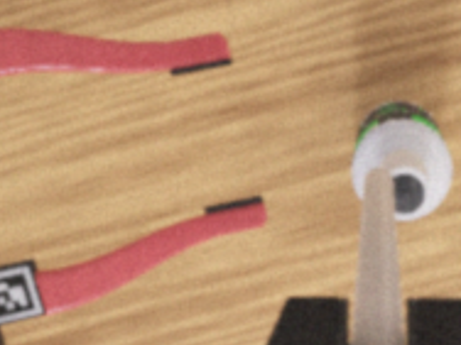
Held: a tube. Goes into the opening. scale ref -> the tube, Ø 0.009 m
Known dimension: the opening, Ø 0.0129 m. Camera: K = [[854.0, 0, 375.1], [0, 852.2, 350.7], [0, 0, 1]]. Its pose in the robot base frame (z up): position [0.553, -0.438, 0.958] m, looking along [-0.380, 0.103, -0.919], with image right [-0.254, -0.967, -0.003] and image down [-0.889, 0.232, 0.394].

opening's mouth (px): [404, 194]
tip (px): [378, 181]
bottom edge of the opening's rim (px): [404, 214]
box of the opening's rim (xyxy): [383, 173, 425, 214]
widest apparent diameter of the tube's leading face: 29 px
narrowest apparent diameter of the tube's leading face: 29 px
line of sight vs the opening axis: 13 degrees

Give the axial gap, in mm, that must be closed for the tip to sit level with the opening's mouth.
Unclear from nearly end-on: probably 0 to 6 mm. A side view would settle it.
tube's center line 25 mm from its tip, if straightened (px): [378, 200]
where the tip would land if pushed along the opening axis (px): [378, 181]

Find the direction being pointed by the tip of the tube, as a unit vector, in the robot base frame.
[0.00, 0.00, -1.00]

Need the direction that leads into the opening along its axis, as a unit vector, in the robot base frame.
[0.00, 0.00, -1.00]

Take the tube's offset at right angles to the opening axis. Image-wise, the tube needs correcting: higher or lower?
Lower

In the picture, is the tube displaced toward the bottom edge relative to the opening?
No

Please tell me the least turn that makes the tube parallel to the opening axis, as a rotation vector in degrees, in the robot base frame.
[0, 0, 0]

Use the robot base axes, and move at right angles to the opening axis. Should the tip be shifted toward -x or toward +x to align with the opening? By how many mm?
5.8 mm -x

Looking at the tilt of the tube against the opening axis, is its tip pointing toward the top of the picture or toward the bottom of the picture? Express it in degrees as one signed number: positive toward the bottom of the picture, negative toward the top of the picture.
0

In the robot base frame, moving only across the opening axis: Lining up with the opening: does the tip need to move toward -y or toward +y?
-y
